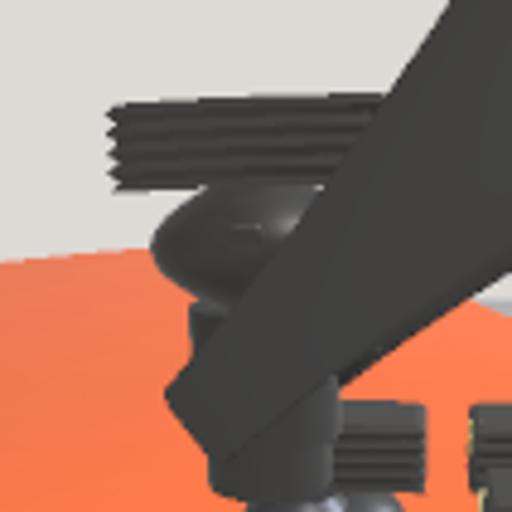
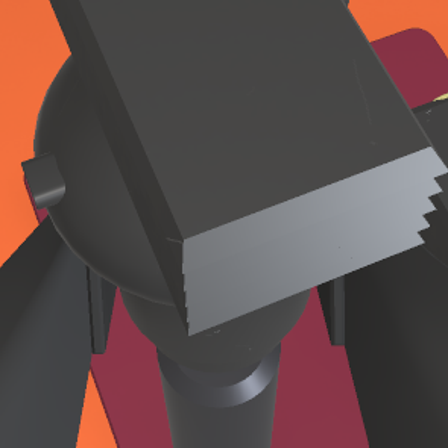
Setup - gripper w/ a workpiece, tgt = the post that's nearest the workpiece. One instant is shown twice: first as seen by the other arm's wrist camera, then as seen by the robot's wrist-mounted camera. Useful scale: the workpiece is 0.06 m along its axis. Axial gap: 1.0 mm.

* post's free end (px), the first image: (299, 493)
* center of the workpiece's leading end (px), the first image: (269, 483)
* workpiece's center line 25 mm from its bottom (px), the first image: (263, 326)
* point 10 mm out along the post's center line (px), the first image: (297, 431)
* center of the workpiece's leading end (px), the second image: (216, 296)
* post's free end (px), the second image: (218, 340)
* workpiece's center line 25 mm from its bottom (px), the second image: (212, 202)
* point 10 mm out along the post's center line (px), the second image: (217, 309)
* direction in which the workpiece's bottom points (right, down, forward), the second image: [0.03, 0.56, 0.83]
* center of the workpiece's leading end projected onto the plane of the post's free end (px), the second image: (216, 299)
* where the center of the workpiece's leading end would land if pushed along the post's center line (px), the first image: (269, 489)
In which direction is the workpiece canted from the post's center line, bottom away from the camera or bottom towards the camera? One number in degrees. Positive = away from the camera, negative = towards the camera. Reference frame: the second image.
0.0
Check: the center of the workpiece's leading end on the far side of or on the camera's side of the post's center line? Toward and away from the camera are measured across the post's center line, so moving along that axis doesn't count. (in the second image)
far side
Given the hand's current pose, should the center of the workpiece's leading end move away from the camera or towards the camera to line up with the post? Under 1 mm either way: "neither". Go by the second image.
towards
